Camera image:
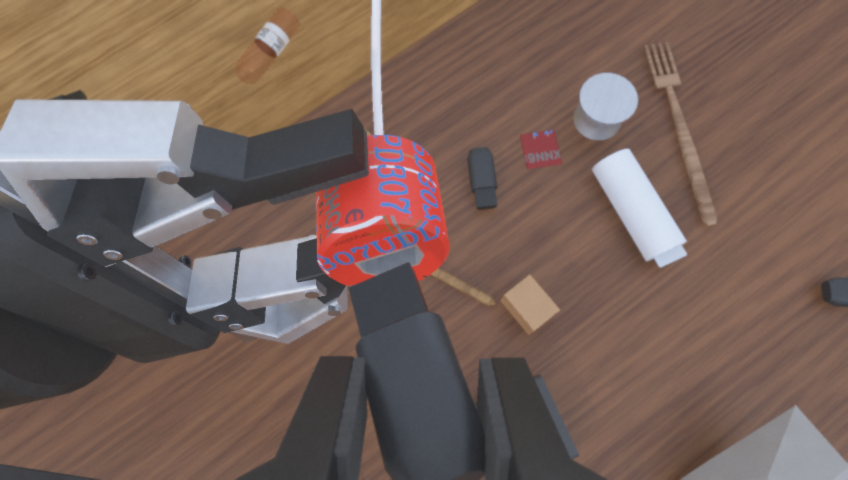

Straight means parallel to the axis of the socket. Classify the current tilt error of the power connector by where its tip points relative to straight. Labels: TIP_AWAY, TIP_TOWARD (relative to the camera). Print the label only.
TIP_AWAY
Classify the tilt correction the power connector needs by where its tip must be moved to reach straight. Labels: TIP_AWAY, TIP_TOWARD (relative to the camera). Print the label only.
TIP_TOWARD
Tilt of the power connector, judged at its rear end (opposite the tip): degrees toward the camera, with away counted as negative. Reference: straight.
4.3°
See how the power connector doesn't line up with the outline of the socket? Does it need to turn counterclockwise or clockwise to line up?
counterclockwise
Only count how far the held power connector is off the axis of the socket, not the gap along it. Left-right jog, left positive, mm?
-2 mm
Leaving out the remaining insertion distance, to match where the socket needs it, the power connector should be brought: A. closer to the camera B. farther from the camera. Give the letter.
B
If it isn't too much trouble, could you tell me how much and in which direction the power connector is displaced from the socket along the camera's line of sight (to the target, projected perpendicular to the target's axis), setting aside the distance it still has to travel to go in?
11 mm toward the camera
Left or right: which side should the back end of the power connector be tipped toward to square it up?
Left
